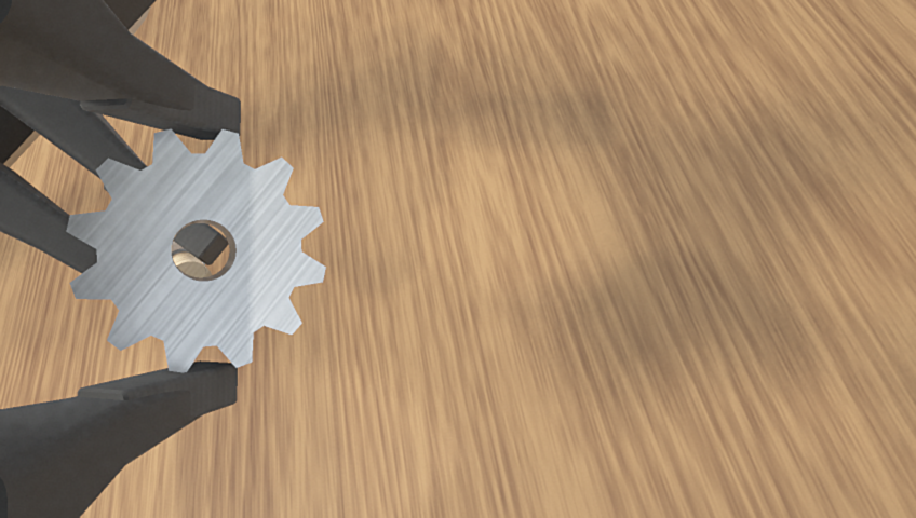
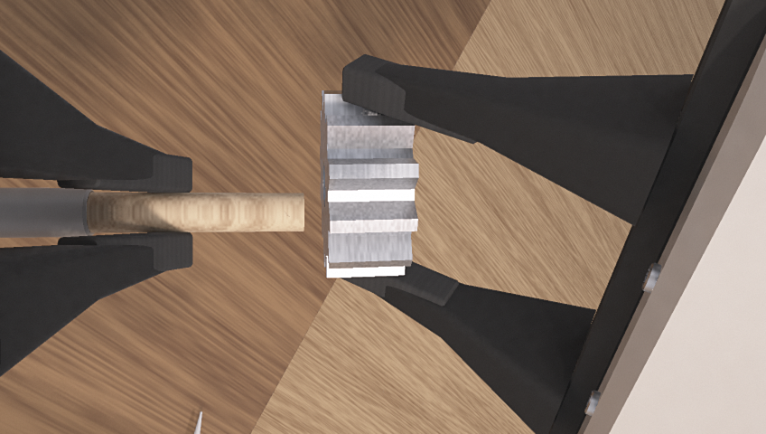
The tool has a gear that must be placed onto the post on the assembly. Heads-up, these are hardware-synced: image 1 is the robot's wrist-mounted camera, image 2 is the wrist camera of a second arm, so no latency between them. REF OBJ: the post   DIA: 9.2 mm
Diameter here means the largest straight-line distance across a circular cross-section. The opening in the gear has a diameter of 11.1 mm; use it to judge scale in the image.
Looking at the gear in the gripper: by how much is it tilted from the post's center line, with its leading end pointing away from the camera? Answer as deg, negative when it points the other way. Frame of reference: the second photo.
2.1
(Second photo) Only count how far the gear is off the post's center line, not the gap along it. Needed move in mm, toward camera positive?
-2.8 mm
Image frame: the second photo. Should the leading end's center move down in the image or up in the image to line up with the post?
Down
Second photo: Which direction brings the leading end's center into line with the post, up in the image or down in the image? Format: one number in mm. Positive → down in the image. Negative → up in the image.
6.7
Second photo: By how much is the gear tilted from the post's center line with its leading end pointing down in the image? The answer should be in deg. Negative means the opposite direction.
1.2
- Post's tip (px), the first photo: (190, 283)
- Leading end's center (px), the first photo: (200, 250)
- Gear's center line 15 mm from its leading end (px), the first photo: (203, 250)
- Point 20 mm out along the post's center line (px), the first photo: (194, 292)
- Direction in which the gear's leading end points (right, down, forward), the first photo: [-0.37, -0.01, 0.93]
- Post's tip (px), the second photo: (303, 212)
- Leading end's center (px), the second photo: (324, 183)
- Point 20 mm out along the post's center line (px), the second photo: (385, 212)
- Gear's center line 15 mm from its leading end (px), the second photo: (386, 183)
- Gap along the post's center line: 4.7 mm
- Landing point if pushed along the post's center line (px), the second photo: (304, 183)
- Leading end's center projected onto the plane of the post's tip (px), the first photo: (199, 249)
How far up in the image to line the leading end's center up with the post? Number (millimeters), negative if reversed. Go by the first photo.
-7.0
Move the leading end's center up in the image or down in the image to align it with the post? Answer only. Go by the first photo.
Down
